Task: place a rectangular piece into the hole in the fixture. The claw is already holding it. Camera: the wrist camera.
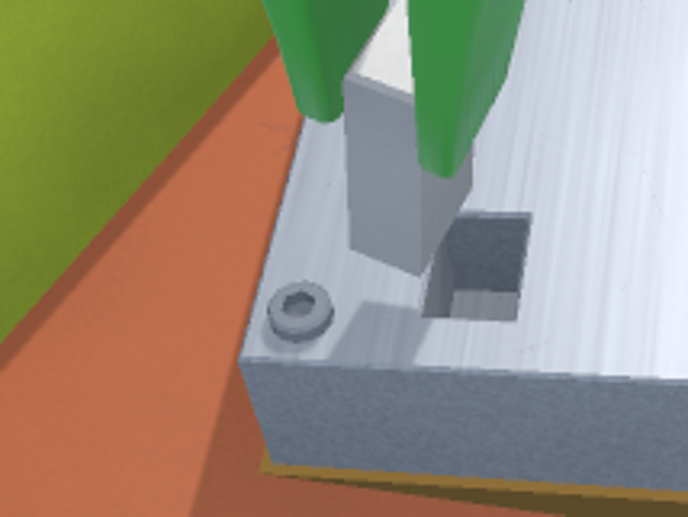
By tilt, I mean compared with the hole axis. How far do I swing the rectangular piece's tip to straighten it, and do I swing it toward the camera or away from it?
7°, toward the camera
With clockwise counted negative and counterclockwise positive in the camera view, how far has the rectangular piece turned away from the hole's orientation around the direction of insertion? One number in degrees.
-17°
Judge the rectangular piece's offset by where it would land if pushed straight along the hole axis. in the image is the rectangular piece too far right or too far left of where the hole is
too far left
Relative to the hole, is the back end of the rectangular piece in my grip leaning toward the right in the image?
Yes
